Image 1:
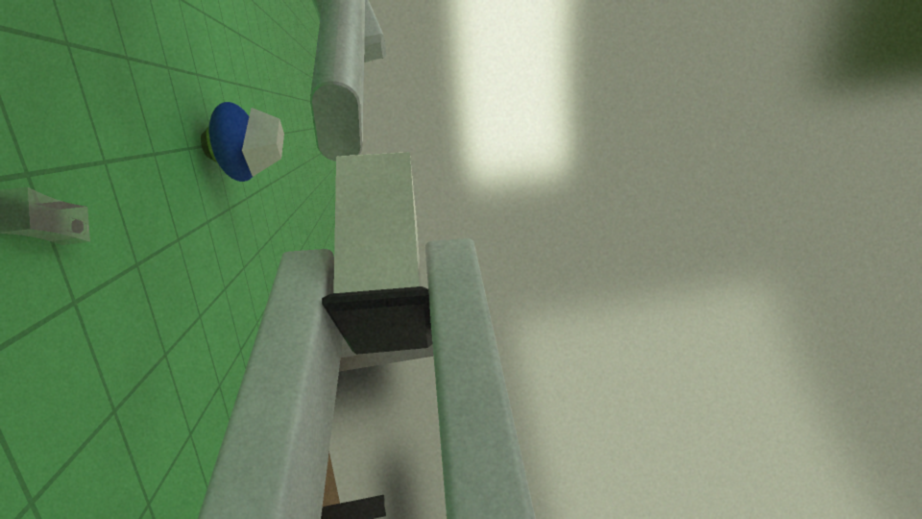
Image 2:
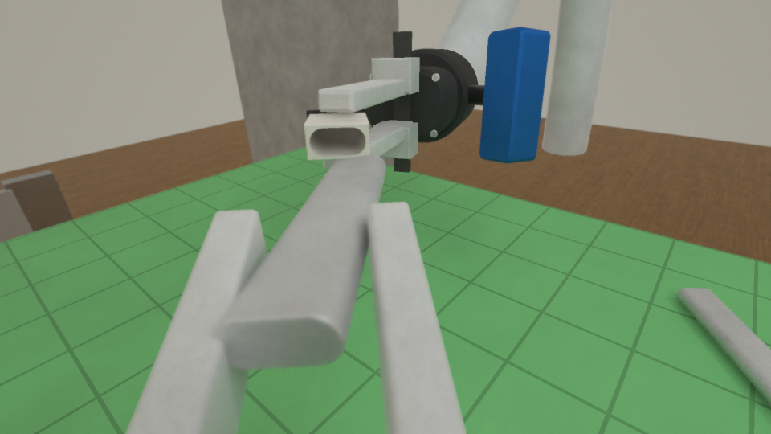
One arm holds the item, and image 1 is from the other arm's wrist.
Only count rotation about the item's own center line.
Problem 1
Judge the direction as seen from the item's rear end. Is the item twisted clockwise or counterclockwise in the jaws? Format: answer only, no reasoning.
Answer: counterclockwise
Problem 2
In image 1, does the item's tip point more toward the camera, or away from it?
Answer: toward
